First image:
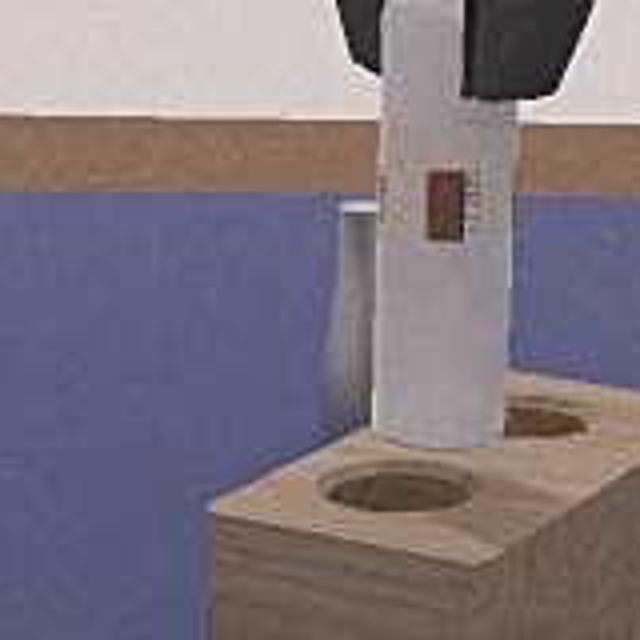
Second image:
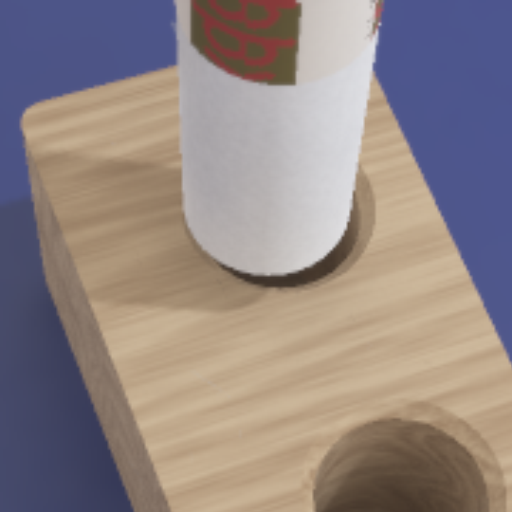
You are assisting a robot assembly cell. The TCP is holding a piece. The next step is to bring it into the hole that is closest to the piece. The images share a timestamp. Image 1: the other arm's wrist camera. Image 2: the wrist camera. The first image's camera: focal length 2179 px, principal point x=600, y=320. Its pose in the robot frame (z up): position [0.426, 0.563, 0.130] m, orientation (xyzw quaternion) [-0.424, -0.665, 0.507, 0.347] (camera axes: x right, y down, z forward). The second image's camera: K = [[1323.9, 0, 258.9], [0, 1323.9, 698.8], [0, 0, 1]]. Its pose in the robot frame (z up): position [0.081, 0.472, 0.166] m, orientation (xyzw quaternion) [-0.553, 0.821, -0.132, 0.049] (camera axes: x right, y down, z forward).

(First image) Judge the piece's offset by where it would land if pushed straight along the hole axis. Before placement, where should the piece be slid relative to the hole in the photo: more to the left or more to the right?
It should be slid more to the left.
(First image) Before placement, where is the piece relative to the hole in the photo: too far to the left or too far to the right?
It's too far to the right.
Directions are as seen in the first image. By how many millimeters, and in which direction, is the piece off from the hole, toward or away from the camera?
2.1 mm away from the camera
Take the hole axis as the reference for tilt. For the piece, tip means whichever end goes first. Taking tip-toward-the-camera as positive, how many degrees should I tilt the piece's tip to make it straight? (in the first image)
1.6 degrees
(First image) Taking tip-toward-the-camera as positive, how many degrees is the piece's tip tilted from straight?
-1.6 degrees
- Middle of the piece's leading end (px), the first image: x=438, y=432
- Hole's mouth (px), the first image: x=398, y=485
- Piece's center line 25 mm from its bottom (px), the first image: x=444, y=260
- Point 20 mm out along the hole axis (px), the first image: x=399, y=348
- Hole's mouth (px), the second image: x=278, y=205
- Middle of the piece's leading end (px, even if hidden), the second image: x=266, y=207
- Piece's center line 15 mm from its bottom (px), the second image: x=272, y=114
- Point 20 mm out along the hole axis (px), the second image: x=293, y=85
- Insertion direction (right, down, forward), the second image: [-0.07, 0.27, 0.96]
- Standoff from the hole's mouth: 7.2 mm
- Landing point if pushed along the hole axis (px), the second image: x=262, y=246
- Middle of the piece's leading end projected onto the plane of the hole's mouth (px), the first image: x=437, y=480
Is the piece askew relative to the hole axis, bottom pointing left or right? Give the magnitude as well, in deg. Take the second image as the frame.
1.9° right
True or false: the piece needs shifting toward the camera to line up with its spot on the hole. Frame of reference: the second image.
False
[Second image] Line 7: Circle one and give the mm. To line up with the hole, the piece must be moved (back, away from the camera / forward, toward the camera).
Back, away from the camera, 5.8 mm
